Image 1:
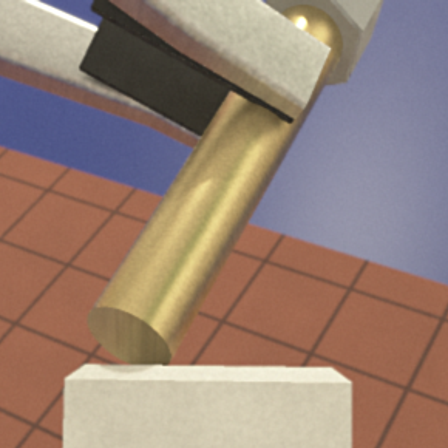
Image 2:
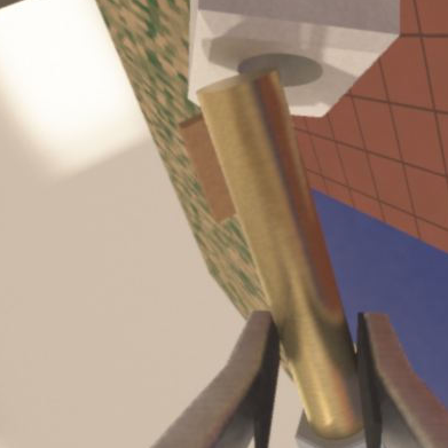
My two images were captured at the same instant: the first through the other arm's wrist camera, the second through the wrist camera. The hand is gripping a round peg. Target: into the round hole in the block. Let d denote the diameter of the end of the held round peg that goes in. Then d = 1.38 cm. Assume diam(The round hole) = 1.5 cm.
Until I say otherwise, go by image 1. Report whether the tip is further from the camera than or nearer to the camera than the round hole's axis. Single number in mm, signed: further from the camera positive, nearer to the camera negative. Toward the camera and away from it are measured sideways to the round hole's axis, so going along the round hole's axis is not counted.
-7.8
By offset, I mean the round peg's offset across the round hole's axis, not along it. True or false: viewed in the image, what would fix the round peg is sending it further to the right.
True
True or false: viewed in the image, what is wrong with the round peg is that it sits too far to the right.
False
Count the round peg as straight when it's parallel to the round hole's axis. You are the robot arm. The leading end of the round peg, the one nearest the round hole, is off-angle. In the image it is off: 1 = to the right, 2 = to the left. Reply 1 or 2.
2
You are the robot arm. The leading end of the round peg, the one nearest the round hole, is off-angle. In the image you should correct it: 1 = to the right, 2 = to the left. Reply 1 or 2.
1
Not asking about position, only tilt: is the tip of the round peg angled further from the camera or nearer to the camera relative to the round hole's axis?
nearer
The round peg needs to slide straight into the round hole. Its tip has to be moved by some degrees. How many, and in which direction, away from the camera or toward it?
22 degrees, away from the camera.
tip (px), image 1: x=128, y=339
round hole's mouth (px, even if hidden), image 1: x=169, y=377
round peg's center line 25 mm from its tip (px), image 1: x=199, y=220
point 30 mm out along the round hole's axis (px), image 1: x=172, y=189
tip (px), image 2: x=236, y=79
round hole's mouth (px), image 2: x=280, y=71
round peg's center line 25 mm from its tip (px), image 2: x=279, y=219
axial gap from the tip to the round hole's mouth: 4.4 mm
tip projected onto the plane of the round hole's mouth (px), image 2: x=237, y=53
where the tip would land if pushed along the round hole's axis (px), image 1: x=128, y=369
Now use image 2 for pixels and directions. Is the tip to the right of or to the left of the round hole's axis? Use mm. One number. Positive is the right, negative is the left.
-7.3
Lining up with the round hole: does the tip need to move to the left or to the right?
right
